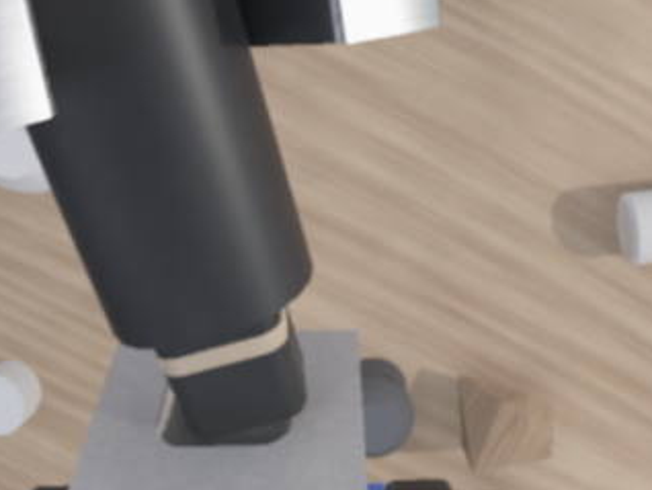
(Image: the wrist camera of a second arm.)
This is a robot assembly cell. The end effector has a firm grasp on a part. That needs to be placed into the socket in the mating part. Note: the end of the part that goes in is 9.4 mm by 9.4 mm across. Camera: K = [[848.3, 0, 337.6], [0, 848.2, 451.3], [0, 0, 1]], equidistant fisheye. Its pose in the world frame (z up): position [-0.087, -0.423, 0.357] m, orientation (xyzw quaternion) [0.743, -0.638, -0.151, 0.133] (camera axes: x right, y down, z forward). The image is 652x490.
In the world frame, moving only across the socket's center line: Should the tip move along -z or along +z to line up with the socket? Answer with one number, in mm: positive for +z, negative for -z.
-0.4

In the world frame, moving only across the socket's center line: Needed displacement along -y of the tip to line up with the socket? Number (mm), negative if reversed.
-2.0

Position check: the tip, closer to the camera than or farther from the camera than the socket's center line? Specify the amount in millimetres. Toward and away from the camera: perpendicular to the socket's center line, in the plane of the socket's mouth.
0.8 mm closer

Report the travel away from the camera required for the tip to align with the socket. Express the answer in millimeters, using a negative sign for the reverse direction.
0.8

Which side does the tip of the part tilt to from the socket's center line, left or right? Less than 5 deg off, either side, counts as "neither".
right

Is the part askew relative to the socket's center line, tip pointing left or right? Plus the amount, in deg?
13 deg right

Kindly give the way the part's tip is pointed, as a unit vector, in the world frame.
[-0.89, -0.34, -0.30]

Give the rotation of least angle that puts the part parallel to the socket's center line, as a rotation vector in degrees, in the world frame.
[4, 1, -12]

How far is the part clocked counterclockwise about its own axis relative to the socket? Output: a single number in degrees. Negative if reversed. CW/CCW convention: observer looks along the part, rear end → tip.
4

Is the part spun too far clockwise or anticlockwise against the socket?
anticlockwise

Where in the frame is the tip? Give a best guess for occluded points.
(248, 395)

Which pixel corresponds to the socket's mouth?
(226, 403)

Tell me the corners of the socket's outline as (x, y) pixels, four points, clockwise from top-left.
(174, 370), (289, 367), (285, 441), (156, 444)

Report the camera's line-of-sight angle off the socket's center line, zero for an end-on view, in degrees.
54

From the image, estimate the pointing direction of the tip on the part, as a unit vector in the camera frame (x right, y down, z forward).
[0.23, 0.75, 0.62]

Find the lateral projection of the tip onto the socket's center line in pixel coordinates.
(224, 391)

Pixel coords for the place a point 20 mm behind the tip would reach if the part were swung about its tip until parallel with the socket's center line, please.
(227, 151)
